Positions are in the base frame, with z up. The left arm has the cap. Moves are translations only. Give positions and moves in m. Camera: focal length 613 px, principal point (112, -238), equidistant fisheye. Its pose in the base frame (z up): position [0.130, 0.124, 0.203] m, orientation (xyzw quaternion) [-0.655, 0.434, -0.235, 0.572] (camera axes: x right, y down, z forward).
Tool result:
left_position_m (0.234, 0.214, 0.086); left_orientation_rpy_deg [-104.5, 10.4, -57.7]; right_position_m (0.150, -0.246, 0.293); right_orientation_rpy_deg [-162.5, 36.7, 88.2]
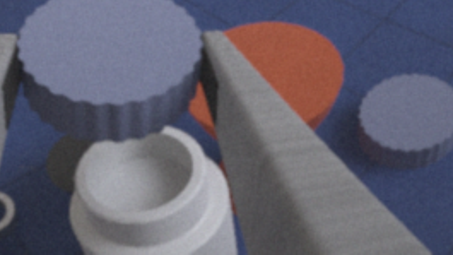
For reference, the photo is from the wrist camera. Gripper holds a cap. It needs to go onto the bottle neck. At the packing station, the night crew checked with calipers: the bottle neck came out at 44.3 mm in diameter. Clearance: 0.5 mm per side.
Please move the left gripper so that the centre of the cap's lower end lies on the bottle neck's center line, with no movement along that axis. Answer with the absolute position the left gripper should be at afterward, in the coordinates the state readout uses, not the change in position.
(0.237, 0.215, 0.086)
